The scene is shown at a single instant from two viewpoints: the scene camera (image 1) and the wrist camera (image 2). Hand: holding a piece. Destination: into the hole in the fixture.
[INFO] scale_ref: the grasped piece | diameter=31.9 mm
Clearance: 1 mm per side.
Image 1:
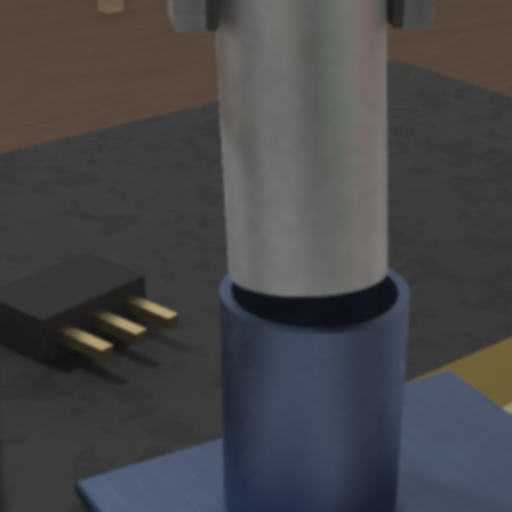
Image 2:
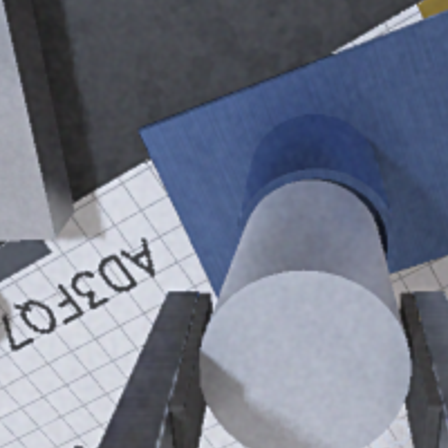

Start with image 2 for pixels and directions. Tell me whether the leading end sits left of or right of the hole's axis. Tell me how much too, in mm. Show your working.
Leading end at (311, 248), hole at (316, 247)
Gap along the axis ≈ 3.7 mm
Pushed straight in, it lands at (311, 242)
Its miss has a component of 4.9 px left
Scale that way ≈ 4.22 px/mm
Offset = 4.9 / 4.22 = 1.2 mm
Answer: left, 1.2 mm
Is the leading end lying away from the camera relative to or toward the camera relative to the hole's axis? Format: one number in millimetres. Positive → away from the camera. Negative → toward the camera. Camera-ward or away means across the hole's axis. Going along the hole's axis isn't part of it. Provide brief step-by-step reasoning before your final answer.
Image 2: leading end at (311, 248), hole at (316, 247)
Image 1: leading end at (308, 270), hole at (315, 289)
Let g be the gap along the axis, d the offset away from image 2's camera, and s the offset to the right in image 2
s ≈ -1.2 mm
In image 2 it looks 0.2 mm out along the axis: 0.39 g + 0.92 d + 0.01 s = 0.2
In image 1 it looks 3.8 mm out along the axis: 0.9 g - 0.42 d + 0.1 s = 3.8
Solving: g = 3.7 mm, d = -1.3 mm
Answer: -1.3
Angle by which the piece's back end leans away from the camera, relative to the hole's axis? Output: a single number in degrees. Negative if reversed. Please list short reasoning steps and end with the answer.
If it were straight, the piece would be seen about 23° from end-on
It's seen about 16° from end-on
Its back end leans 23 - 16 = 7° toward the camera, so its leading end points away from the camera
Answer: -7
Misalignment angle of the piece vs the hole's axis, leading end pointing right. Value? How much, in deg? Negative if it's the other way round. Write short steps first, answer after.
Leading end at (311, 248)
50 mm back along its center line: (306, 327)
If it were straight, that would be at (312, 361)
The difference has a component of 5.1 px left
At about 5.74 px/mm, that's 5.1 / 5.74 = 0.9 mm
Its back end leans asin(0.9 / 50) = 1° that way, so its leading end points right
Answer: 1
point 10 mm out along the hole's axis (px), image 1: (316, 244)
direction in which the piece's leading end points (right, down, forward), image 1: [0.00, 0.92, 0.40]
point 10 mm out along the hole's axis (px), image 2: (316, 265)
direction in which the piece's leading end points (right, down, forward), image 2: [0.02, -0.36, 0.93]
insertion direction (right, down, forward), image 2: [0.00, -0.48, 0.88]
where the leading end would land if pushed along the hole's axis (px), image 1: (308, 287)
